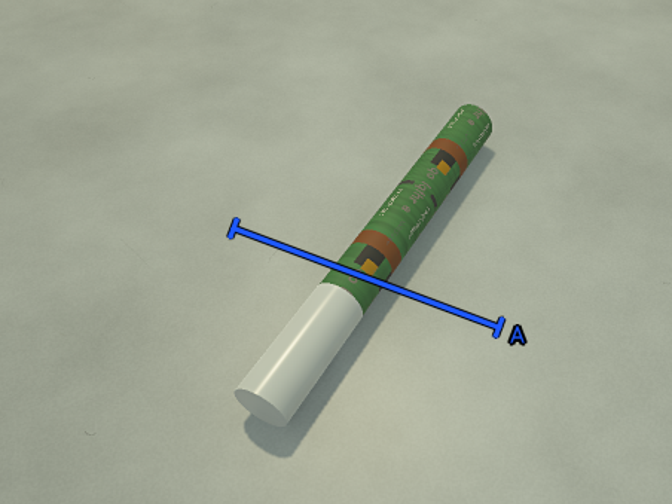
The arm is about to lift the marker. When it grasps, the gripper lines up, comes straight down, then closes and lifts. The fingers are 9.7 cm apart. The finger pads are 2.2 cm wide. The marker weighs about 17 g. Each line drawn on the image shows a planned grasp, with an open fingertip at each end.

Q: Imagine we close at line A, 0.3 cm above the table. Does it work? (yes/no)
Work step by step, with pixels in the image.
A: Open fingertips: (233, 228) and (498, 327)
Way in: clear.
The fingers overlap it by 1.3 cm from their tips.
Width at the pads: 1.5 cm
Once gripped, the pads press on it head-on.
Weight: about 17 g
Center of mass: (386, 239), 1.4 cm horizontally from the middle of where it's gripped
The pads can hold that.
Answer: yes
